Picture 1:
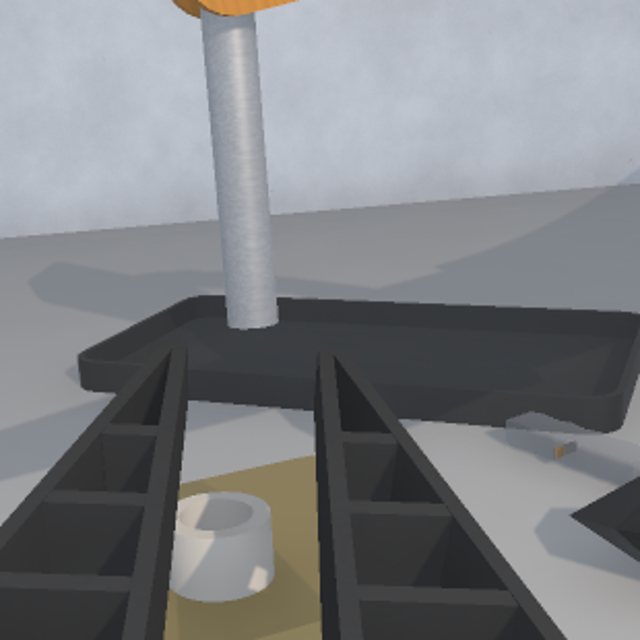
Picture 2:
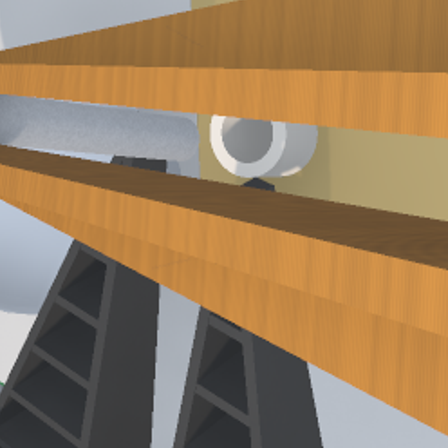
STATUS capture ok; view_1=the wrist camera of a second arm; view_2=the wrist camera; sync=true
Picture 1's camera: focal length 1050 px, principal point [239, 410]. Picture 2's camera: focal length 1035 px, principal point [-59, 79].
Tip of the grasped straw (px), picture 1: [253, 323]
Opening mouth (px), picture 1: [216, 514]
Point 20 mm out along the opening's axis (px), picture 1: [203, 362]
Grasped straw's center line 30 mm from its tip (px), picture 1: [231, 59]
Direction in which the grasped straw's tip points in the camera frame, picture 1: [0.09, 0.96, 0.27]
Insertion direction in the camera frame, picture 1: [0.07, 0.94, 0.33]
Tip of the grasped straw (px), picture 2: [181, 139]
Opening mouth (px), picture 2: [246, 132]
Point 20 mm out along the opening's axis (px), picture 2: [164, 132]
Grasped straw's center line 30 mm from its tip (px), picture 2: [21, 121]
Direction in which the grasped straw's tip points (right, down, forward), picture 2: [0.77, 0.10, 0.62]
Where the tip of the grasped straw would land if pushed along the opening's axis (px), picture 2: [282, 139]
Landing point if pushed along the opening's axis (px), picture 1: [264, 507]

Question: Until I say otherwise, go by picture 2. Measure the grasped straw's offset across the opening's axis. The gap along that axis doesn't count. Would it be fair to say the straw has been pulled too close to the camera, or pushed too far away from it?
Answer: pulled

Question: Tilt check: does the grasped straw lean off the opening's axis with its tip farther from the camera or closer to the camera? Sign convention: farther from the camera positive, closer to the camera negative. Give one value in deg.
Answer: 0

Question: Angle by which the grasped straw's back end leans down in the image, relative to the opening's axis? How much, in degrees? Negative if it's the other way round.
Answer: -4

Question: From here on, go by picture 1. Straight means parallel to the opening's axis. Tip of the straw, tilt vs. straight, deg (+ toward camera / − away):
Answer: 4°
